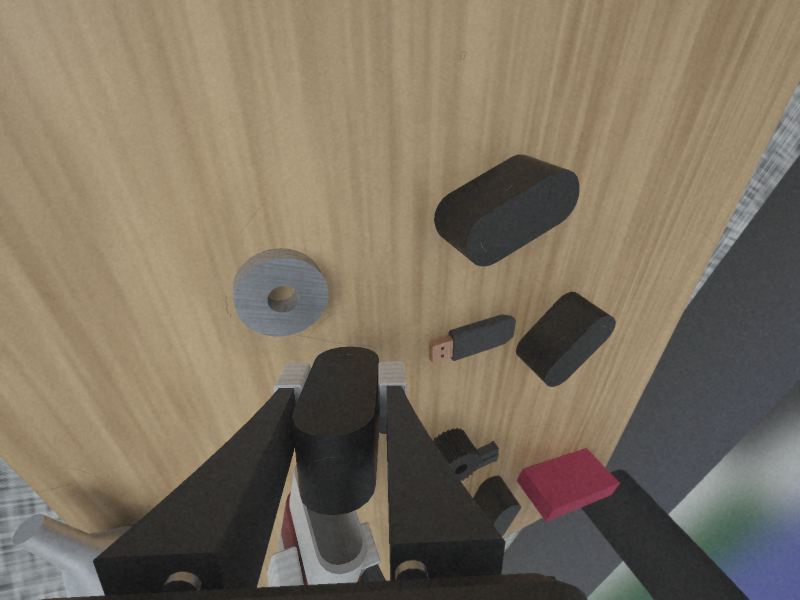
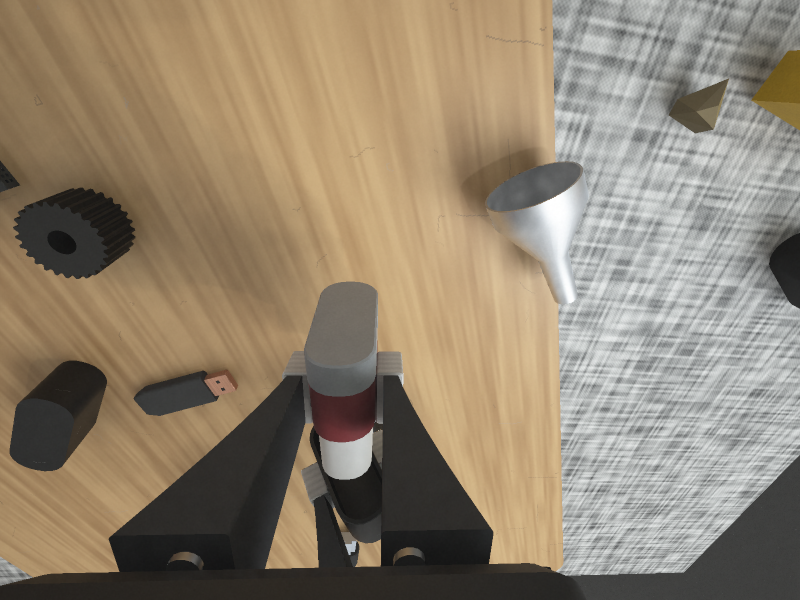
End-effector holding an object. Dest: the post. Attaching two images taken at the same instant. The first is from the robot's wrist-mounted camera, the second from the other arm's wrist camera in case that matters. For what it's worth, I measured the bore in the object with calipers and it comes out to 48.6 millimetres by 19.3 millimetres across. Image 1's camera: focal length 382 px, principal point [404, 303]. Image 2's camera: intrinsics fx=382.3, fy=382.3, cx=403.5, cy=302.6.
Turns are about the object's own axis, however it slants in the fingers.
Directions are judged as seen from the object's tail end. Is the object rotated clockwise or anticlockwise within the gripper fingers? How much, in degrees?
clockwise, 2 degrees

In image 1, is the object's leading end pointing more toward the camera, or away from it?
away
